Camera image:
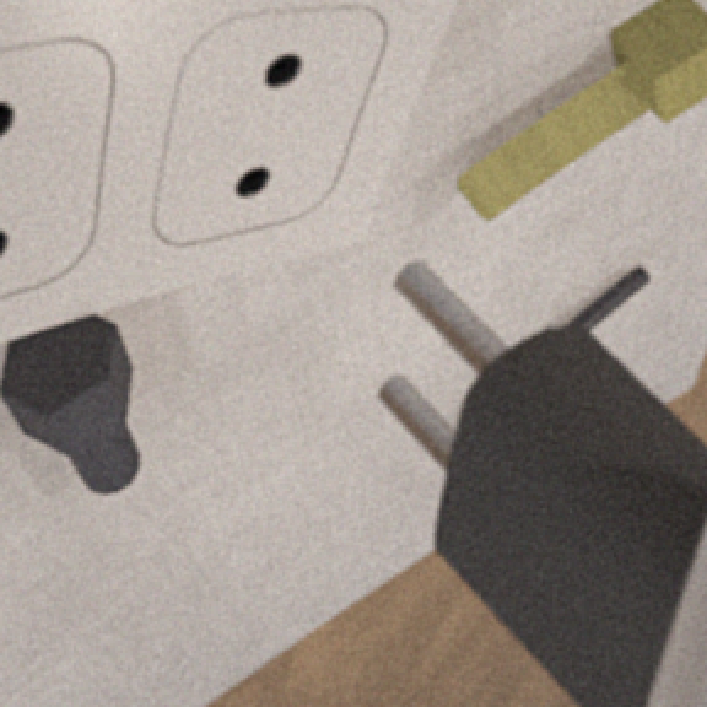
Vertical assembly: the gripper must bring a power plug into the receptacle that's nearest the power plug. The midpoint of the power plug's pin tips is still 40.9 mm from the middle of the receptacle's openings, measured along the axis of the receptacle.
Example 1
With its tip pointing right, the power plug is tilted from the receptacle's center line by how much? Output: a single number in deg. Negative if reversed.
-6
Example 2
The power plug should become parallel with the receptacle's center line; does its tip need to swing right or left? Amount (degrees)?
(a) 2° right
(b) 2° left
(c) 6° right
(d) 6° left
c
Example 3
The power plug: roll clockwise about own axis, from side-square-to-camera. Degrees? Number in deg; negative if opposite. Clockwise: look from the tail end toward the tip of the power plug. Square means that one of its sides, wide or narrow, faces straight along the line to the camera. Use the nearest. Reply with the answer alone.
+32
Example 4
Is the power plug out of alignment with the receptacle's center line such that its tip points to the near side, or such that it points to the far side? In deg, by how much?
0°
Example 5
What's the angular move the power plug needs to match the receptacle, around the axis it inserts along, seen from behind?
9 degrees clockwise
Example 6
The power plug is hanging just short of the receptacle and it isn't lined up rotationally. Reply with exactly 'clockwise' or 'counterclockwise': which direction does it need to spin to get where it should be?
clockwise
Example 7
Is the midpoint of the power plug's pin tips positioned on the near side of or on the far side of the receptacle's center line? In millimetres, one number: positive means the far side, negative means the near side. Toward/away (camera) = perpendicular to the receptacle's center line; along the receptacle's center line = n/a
-2.7
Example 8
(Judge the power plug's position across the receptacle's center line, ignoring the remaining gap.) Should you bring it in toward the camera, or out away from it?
Out away from it
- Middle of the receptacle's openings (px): (267, 128)
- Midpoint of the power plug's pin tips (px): (396, 332)
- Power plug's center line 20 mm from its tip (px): (506, 447)
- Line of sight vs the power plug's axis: 60°
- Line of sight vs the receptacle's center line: 47°
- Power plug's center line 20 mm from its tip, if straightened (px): (492, 460)
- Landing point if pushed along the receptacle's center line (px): (248, 126)
